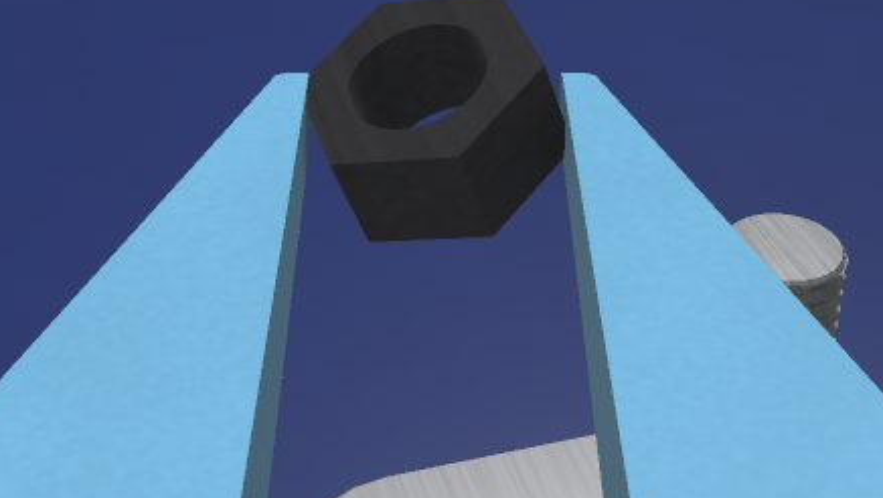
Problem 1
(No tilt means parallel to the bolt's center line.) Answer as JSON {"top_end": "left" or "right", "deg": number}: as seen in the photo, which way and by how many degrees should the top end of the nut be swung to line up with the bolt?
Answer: {"top_end": "right", "deg": 15.1}

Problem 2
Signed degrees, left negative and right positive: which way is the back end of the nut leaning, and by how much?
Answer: -15.1°

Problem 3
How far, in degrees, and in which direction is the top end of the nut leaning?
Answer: 15.1° to the left

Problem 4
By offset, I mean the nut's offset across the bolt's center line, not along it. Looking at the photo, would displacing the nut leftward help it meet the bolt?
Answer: No

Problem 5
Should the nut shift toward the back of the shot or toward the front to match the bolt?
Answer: Toward the back

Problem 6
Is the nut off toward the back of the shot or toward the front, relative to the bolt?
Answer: Toward the front

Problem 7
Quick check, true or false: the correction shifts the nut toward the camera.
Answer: False

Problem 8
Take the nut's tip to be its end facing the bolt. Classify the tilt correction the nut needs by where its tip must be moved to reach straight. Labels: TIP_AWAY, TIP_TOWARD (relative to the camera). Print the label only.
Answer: TIP_TOWARD
